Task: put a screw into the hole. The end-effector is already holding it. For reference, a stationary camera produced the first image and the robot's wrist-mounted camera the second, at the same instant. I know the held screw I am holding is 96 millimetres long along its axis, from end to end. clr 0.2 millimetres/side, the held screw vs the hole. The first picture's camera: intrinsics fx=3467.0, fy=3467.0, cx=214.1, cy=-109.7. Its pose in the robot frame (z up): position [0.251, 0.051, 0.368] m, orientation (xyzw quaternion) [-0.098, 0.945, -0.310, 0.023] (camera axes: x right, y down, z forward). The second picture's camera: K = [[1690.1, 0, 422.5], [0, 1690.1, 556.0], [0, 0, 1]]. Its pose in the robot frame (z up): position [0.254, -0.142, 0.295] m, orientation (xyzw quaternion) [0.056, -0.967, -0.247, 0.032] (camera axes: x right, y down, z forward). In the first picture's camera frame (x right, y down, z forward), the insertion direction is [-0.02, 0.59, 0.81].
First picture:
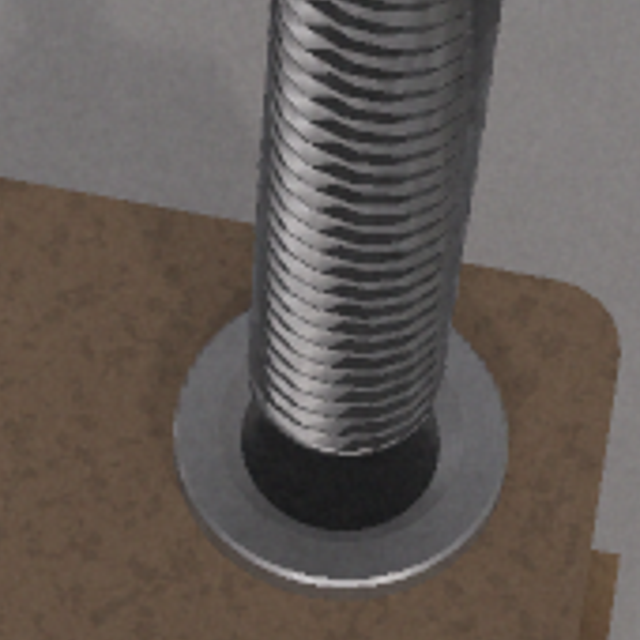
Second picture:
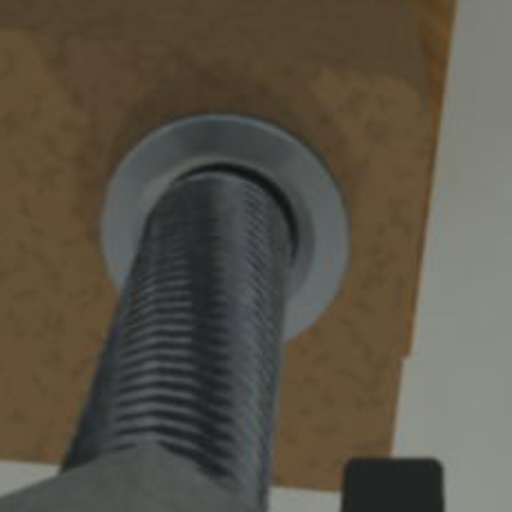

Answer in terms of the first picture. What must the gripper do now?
Move the screw 1.9 mm closer to the camera. Then slide it straight in.
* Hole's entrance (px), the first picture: (341, 429)
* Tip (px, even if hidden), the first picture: (344, 372)
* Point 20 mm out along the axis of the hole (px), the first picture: (353, 308)
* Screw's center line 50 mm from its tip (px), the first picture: (383, 24)
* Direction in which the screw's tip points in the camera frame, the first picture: [-0.02, 0.59, 0.81]
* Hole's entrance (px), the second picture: (224, 240)
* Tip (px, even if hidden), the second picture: (217, 242)
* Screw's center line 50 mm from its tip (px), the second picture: (175, 440)
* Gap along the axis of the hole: 6.3 mm
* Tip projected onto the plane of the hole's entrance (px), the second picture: (221, 224)
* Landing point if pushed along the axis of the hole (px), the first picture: (340, 408)
